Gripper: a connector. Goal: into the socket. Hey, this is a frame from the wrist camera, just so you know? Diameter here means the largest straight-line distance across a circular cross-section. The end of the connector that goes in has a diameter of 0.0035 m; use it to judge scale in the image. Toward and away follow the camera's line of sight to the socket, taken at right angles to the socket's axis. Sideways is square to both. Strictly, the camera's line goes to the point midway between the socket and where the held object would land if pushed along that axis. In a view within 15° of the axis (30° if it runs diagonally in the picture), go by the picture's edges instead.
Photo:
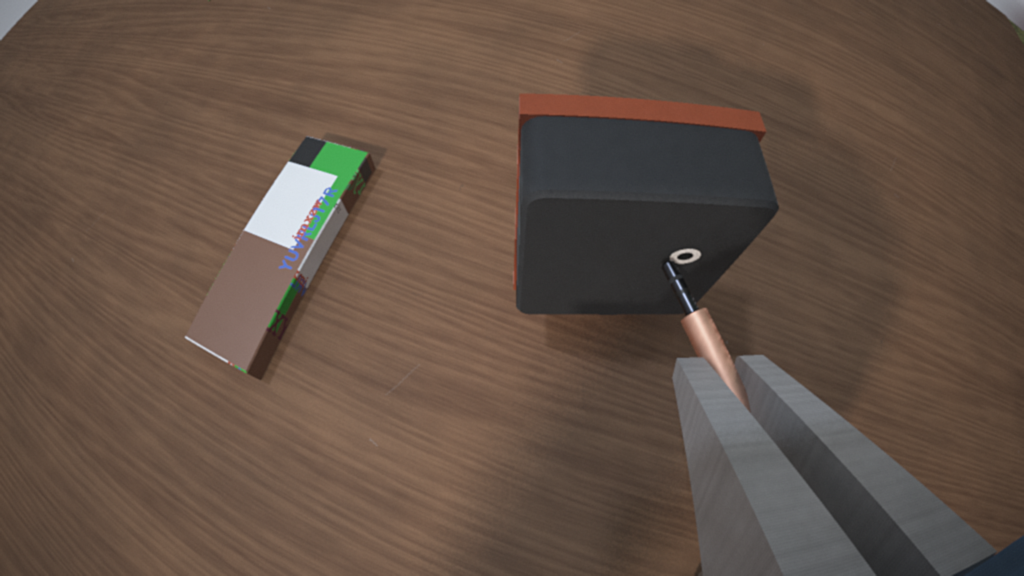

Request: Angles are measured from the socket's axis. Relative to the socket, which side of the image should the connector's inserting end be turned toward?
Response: Right

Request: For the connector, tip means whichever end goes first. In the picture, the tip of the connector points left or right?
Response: left

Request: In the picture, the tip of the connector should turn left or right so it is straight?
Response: right

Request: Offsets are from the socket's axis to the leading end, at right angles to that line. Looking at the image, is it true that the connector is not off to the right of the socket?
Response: Yes

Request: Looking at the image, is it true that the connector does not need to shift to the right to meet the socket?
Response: No

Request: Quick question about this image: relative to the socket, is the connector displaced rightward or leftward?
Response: It's displaced leftward.
